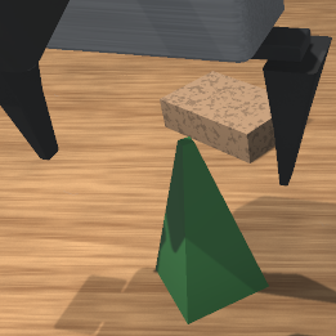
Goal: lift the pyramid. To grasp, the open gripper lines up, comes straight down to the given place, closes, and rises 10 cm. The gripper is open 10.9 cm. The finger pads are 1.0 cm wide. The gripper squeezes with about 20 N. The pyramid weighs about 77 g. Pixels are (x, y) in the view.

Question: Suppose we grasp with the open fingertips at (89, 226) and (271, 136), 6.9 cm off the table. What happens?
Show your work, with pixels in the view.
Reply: Way in: clear.
The fingers overlap it by 2.5 cm from their tips.
Width at the pads: 1.8 cm
Once gripped, the pads press on it about 15° from head-on.
Weight: about 77 g
Center of mass: (205, 243), 0.5 cm horizontally from the middle of where it's gripped
The pads can hold that.
Answer: It's held firmly, and lifts cleanly.
